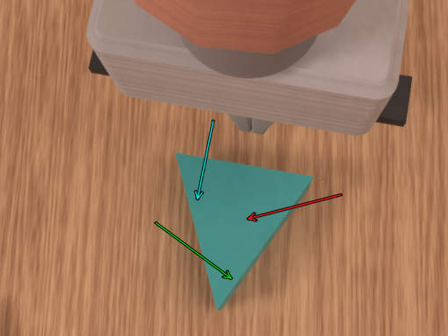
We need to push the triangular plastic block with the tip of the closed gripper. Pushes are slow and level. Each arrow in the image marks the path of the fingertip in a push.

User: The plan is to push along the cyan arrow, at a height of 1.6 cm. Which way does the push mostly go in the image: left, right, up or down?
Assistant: down

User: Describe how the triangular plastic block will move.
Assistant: It slides, and turns counterclockwise by about 20° (seen from above).
